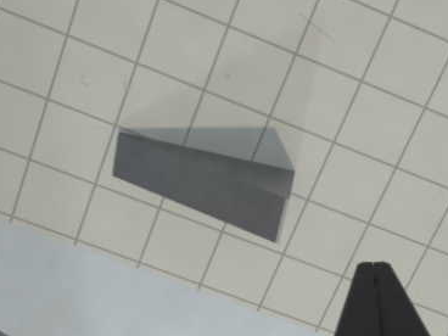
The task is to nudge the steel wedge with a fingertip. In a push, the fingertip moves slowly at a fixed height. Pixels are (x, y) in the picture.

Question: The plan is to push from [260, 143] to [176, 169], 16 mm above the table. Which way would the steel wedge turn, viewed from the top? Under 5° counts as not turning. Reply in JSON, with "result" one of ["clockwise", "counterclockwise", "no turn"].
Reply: {"result": "counterclockwise"}
